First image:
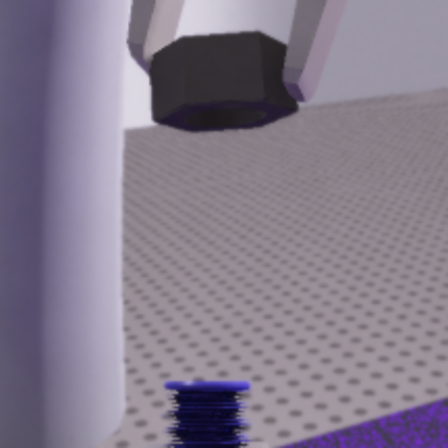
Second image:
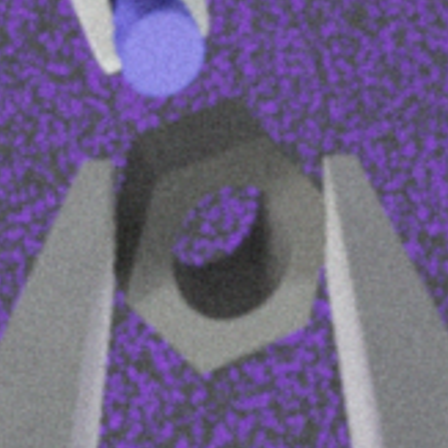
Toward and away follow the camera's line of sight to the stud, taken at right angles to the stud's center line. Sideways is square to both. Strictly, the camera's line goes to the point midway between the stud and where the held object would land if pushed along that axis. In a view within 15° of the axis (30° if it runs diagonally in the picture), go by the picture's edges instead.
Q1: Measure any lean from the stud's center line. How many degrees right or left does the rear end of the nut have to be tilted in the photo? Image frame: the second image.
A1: 4° left.
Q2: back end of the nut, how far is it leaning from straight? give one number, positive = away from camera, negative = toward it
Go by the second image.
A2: -2°
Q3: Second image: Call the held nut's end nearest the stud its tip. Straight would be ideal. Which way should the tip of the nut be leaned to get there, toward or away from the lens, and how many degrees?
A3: Toward the lens, 2°
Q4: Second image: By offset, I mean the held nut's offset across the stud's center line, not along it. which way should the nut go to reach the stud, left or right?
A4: right
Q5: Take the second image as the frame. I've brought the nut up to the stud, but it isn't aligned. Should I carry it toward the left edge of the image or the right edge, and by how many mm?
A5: The right edge, 2.1 mm
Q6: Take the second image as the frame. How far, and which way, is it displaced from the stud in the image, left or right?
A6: 2.1 mm left
